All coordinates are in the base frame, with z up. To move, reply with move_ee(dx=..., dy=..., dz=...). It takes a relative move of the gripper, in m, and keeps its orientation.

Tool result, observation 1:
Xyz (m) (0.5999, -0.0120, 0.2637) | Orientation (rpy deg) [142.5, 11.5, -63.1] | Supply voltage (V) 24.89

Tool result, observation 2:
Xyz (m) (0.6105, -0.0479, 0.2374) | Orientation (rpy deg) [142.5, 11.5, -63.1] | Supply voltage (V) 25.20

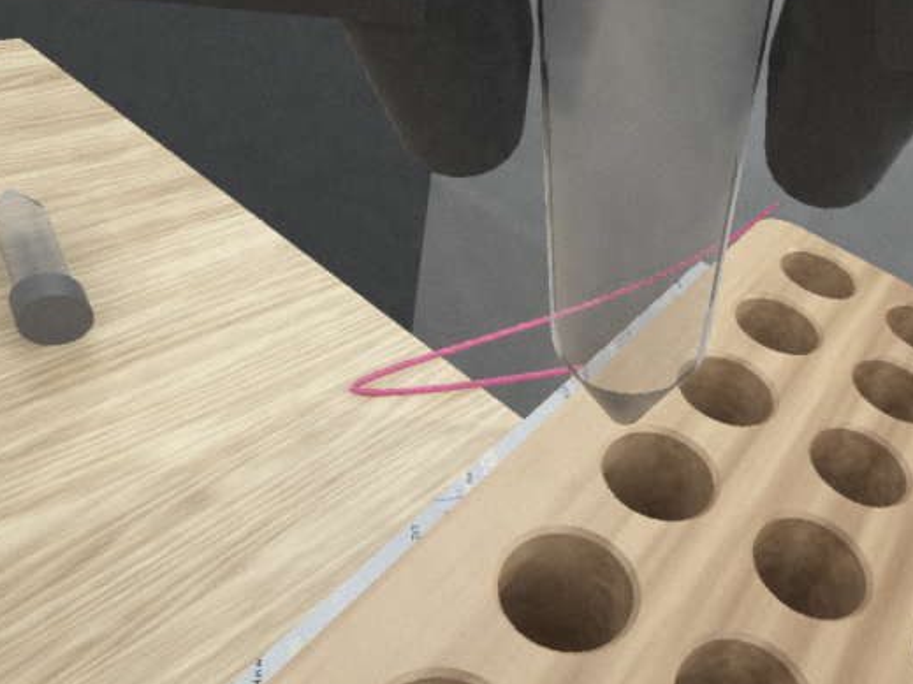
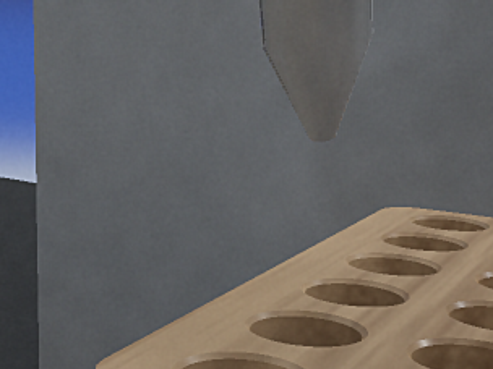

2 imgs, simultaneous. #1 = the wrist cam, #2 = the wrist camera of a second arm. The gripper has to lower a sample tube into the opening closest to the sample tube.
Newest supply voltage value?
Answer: 25.20 V

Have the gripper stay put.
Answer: move_ee(dx=0.0000, dy=0.0000, dz=0.0000)
